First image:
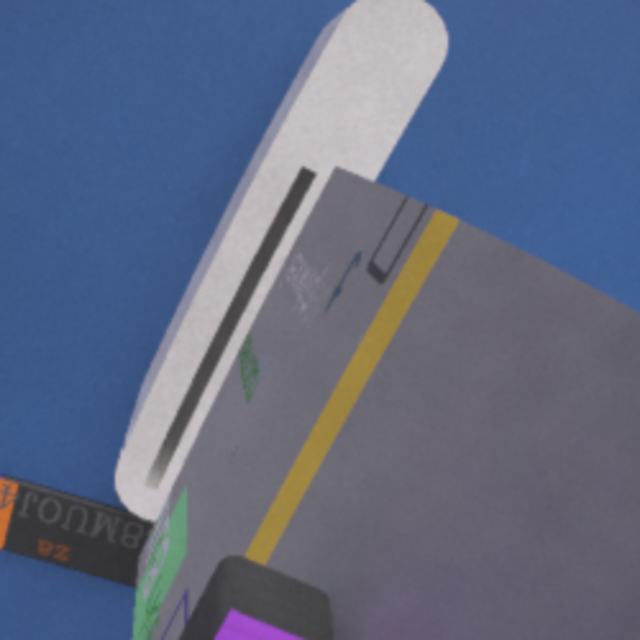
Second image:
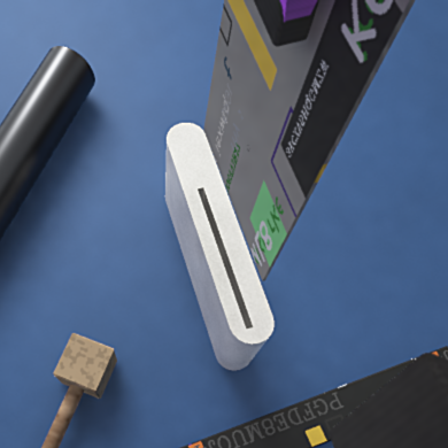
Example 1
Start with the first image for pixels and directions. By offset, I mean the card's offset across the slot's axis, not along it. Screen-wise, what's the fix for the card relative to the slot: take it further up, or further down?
Take it further down on the screen.

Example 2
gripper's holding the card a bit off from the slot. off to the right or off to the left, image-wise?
to the right

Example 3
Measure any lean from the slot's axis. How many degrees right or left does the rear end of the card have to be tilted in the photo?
3.0° left.
